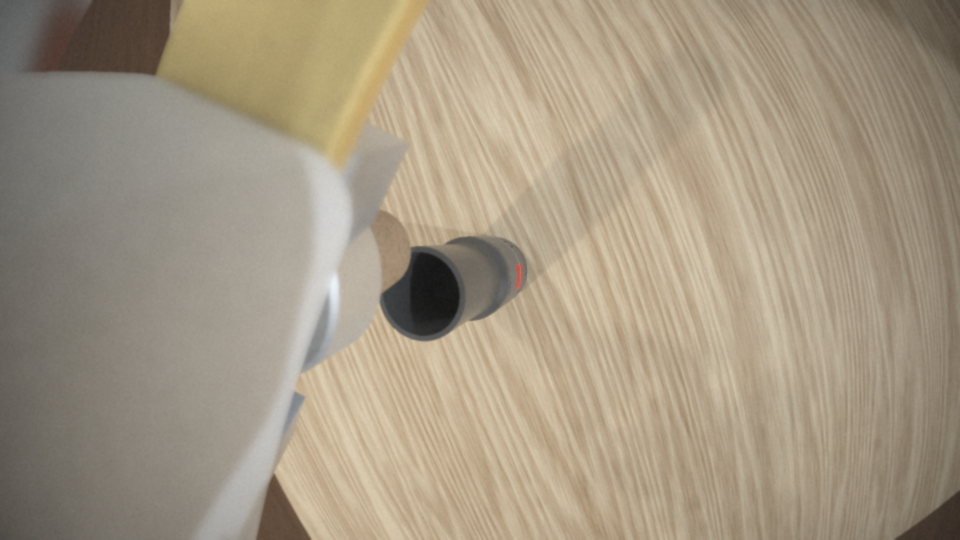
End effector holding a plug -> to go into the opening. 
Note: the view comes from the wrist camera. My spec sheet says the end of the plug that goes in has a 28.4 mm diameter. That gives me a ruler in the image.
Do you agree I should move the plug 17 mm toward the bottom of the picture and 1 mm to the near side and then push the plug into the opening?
No. Swing the plug's rear end 6° toward the top of the picture, pivoting on its tip. Then make that move, and slide it straight in.
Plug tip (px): (375, 248)
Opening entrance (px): (419, 294)
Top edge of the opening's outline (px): (412, 252)
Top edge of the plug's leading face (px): (367, 210)
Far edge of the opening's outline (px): (383, 300)
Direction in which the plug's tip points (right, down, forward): [0.28, -0.18, 0.94]
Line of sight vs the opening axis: 26°
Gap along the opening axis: 22 mm
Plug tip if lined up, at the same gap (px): (388, 304)
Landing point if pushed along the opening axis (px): (408, 246)
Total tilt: 6°
